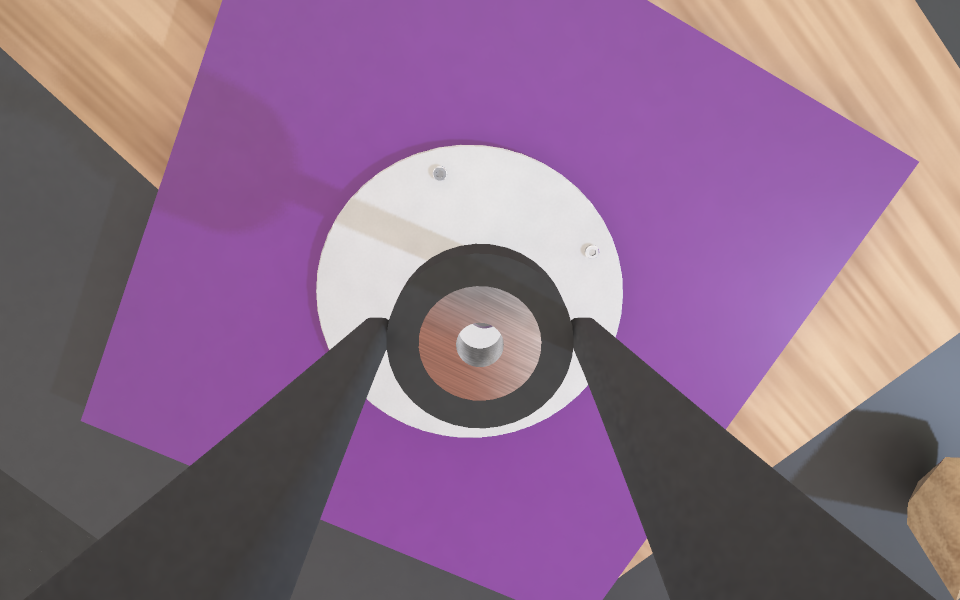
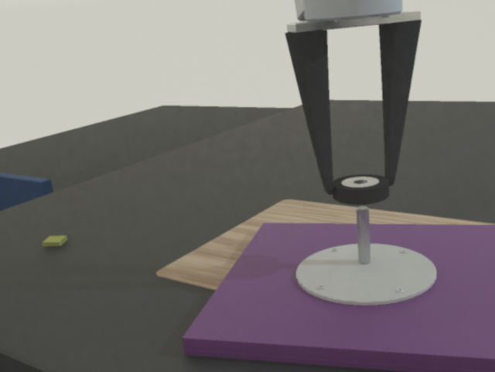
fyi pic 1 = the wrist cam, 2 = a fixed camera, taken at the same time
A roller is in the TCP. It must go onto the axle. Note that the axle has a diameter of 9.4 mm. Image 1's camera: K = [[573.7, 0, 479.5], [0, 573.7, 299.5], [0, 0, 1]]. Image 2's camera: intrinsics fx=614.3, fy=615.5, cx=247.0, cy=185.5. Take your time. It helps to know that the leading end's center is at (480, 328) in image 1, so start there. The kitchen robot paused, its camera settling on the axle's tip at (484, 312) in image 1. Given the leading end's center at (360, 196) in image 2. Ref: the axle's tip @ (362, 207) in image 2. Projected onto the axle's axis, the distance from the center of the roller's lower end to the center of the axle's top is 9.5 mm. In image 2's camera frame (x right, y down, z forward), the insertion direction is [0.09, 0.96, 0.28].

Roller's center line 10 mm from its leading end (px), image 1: (479, 343)
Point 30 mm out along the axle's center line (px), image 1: (485, 359)
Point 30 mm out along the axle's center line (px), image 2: (360, 169)
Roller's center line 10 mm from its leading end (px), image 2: (360, 183)
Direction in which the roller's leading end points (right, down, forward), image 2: [0.10, 0.96, 0.27]
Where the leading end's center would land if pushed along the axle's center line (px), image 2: (361, 208)
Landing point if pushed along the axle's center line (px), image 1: (480, 315)
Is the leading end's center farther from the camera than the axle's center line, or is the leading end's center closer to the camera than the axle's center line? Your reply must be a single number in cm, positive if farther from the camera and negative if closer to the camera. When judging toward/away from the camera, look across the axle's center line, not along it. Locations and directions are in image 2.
-0.11
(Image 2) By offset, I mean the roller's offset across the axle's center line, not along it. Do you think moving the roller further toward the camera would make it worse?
Yes
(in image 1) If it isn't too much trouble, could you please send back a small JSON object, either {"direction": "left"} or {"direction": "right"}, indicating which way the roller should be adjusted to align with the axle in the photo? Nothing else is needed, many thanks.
{"direction": "right"}
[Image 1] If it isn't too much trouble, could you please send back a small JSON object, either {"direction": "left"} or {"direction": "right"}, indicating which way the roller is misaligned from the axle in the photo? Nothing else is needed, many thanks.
{"direction": "left"}
